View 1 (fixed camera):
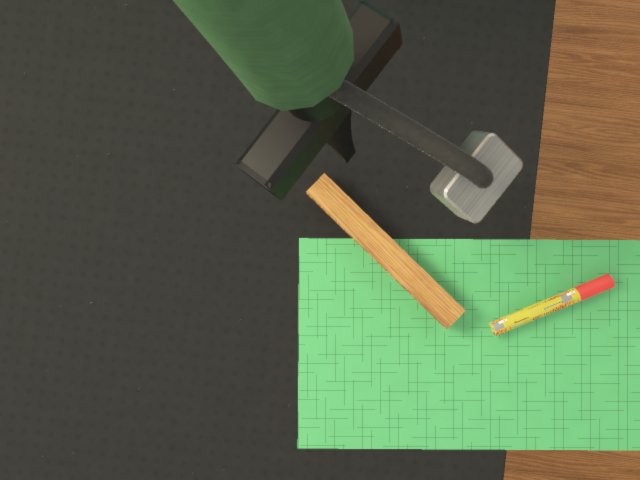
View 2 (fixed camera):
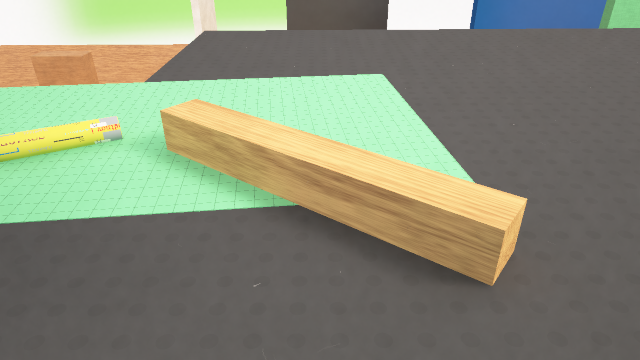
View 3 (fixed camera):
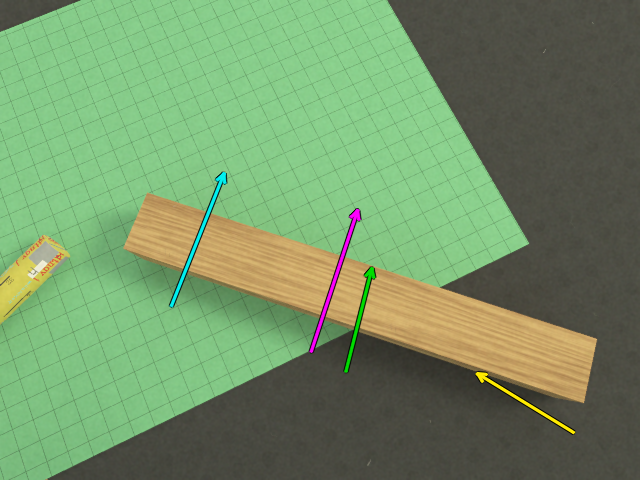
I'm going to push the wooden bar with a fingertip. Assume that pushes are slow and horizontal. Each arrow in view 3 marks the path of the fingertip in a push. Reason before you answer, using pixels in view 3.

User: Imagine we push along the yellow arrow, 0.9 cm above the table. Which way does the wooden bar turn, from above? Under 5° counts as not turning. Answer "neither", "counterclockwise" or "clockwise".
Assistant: Center of mass: [353, 296]
Path: [573, 432] to [477, 373]
The line of the push goes through the center of mass.
That leaves almost no lever to turn it.
Answer: neither
